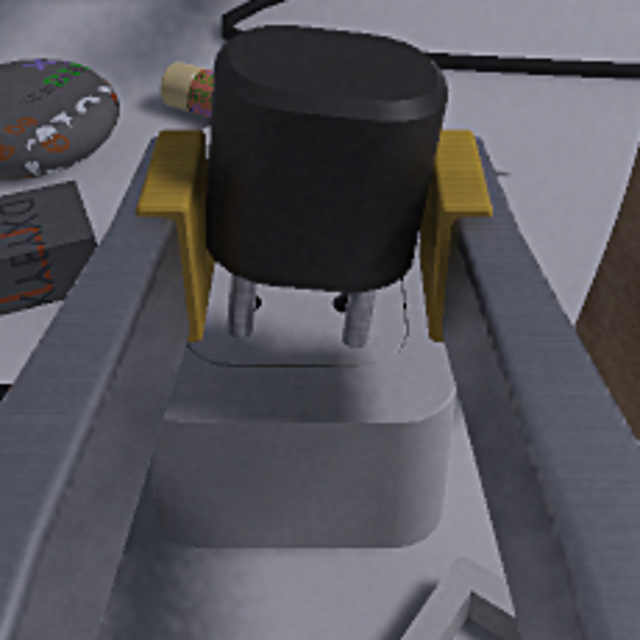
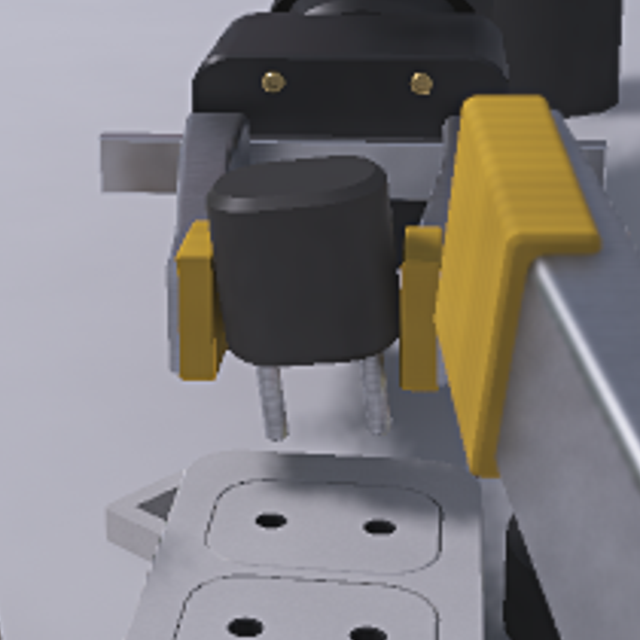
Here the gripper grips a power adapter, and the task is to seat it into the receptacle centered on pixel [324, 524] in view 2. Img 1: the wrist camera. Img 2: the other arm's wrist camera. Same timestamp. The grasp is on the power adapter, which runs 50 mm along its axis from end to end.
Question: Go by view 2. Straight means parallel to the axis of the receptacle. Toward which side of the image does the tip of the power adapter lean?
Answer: Right

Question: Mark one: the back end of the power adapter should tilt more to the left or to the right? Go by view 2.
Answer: right

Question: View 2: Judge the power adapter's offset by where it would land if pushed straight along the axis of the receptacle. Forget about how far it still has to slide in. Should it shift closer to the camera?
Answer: Yes

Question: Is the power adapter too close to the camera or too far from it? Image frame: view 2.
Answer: Too far

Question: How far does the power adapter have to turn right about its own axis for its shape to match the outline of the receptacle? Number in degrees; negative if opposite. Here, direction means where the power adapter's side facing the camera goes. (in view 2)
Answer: 0.0

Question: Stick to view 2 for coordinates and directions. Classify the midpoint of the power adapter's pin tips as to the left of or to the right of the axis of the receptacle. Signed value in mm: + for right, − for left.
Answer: +0.6
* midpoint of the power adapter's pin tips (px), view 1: (297, 336)
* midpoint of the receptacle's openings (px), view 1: (297, 303)
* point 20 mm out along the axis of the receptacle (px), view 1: (294, 217)
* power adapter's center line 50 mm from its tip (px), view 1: (333, 61)
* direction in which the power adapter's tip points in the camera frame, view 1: [-0.12, 0.83, 0.55]
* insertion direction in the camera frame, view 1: [0.00, 0.82, 0.57]
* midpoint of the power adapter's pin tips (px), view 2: (328, 434)
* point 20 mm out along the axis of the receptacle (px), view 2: (325, 419)
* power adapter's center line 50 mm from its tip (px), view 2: (294, 176)
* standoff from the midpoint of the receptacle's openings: 8.9 mm
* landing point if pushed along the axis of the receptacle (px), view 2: (328, 477)
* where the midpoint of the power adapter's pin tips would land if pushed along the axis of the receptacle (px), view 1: (298, 374)

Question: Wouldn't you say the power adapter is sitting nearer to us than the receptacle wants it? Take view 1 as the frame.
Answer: Yes
